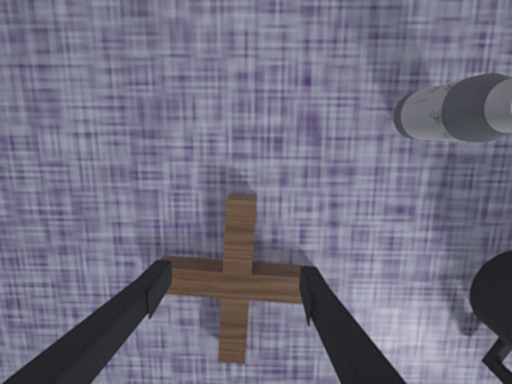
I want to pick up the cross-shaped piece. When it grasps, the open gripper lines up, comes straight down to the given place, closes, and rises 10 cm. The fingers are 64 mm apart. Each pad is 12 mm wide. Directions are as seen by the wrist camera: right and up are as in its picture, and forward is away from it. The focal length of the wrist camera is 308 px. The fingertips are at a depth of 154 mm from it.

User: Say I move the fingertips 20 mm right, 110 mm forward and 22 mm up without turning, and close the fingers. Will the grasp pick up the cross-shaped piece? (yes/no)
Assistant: no
